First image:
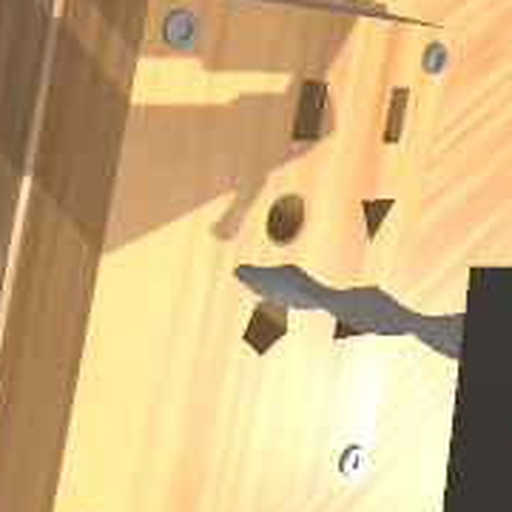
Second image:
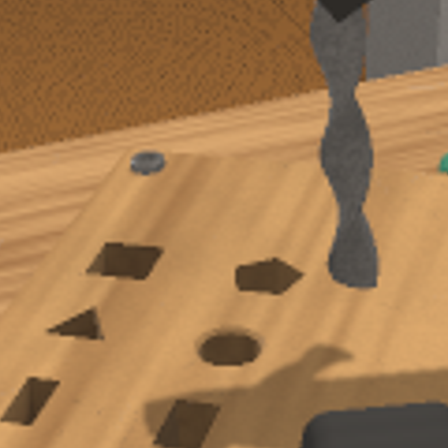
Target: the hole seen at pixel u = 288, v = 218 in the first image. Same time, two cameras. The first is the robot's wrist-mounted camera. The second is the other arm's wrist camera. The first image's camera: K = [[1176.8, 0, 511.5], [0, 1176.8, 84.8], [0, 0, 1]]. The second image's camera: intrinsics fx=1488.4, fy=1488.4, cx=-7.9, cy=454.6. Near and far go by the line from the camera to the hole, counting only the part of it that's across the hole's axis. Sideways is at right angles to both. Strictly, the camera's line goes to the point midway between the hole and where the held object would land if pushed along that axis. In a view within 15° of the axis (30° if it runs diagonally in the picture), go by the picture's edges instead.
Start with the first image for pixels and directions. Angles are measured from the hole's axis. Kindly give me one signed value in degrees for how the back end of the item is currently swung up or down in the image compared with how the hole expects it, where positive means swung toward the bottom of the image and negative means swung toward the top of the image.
-6°
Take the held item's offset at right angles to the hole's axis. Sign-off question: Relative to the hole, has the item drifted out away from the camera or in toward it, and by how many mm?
In toward the camera, 12.0 mm
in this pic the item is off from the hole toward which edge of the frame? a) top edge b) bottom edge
b
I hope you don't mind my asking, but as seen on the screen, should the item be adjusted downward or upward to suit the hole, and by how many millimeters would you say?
Upward, 10.0 mm
